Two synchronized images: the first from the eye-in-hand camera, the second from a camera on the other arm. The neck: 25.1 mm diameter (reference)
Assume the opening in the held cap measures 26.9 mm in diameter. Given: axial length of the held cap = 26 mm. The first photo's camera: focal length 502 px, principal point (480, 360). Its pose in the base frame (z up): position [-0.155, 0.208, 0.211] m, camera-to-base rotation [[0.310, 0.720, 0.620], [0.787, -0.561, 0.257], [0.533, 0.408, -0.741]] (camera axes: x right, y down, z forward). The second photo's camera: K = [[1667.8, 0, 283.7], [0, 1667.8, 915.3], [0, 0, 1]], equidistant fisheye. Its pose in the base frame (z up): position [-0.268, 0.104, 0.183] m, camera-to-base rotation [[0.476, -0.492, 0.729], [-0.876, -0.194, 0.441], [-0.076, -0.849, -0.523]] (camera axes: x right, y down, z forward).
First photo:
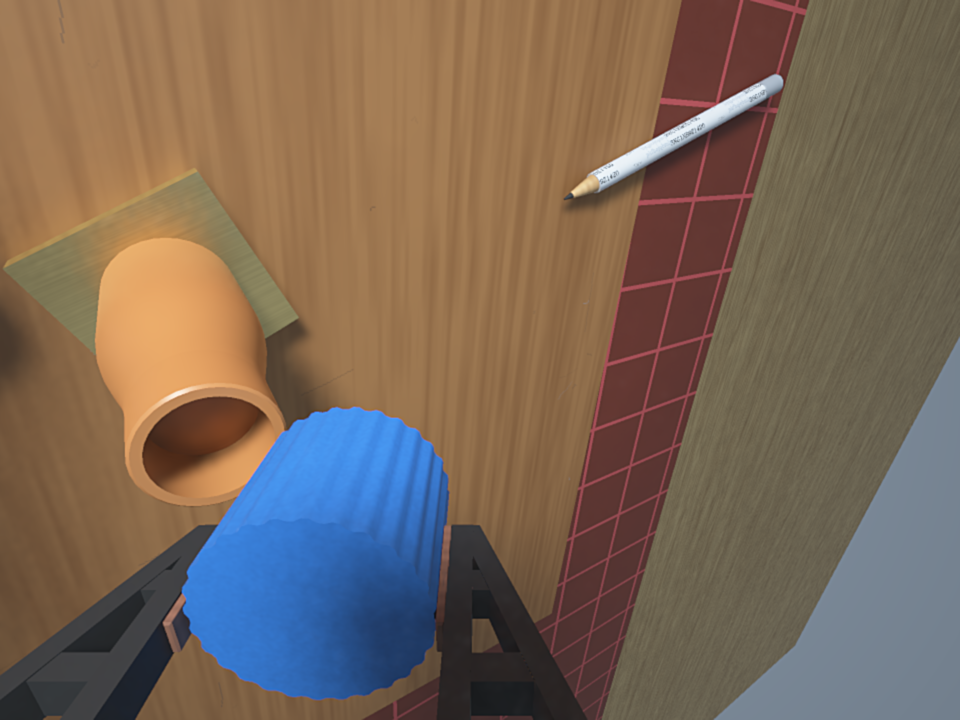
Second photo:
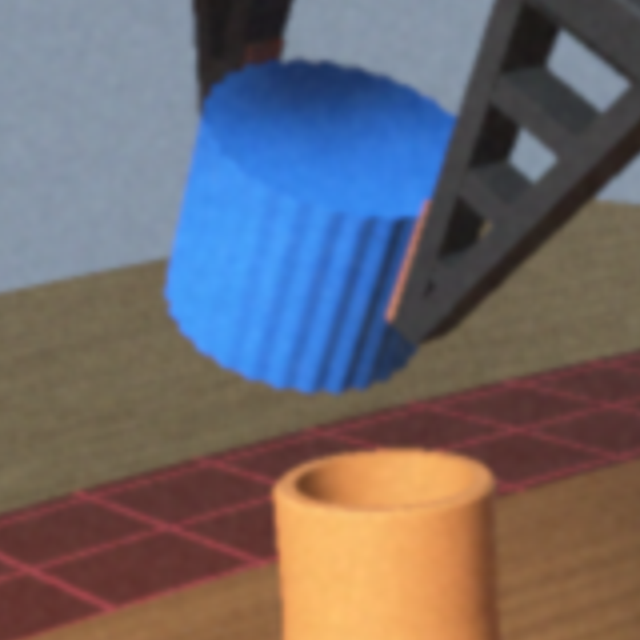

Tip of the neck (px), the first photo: (212, 448)
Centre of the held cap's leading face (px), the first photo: (357, 487)
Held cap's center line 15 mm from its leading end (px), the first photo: (334, 553)
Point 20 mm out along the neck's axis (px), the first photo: (232, 522)
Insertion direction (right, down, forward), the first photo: [-0.53, -0.41, 0.74]
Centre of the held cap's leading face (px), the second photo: (295, 305)
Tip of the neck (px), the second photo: (384, 479)
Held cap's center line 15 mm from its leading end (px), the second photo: (322, 208)
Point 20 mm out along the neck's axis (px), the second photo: (374, 308)
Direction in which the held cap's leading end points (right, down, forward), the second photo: [-0.20, 0.49, 0.85]
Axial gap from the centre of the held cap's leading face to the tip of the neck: 18 mm
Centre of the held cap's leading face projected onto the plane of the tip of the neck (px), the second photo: (305, 442)
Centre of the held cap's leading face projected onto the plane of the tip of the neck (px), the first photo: (326, 434)
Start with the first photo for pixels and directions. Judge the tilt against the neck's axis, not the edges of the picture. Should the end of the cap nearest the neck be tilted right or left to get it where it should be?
left
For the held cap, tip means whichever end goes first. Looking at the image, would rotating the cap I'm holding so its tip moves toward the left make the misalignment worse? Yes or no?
No
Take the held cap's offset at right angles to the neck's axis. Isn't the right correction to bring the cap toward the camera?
Yes
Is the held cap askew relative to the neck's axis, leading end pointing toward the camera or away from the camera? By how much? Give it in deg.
11° away
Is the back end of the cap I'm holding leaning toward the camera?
Yes.
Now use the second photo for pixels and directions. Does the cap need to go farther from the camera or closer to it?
Closer to the camera, by 18 mm.
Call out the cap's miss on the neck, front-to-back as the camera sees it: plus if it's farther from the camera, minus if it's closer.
+18 mm
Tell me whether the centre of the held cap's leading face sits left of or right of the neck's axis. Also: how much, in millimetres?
9 mm left
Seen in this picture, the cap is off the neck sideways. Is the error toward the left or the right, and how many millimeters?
Toward the left, 9 mm
